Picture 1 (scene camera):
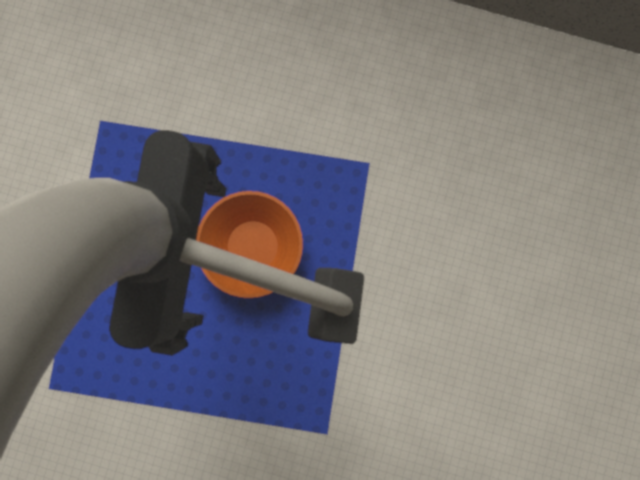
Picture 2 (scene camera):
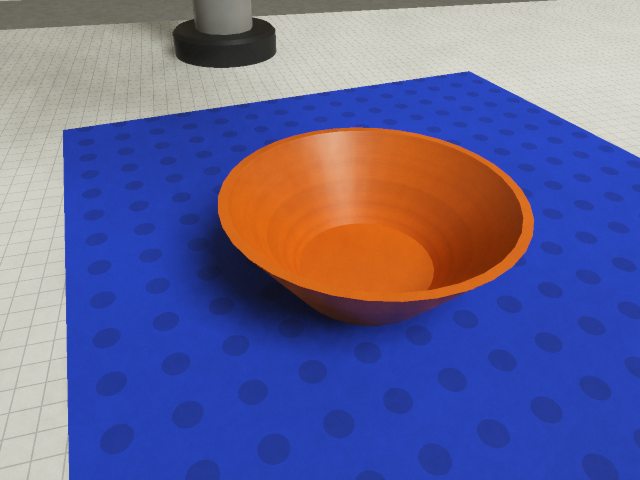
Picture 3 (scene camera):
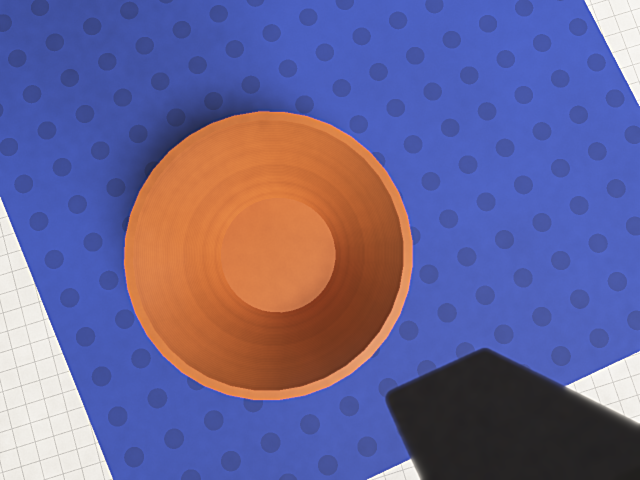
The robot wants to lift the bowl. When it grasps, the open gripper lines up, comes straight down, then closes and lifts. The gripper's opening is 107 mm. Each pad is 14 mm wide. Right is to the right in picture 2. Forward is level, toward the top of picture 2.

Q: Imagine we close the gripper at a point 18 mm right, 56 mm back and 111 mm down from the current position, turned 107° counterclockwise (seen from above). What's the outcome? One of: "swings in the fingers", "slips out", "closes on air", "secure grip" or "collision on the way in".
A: slips out
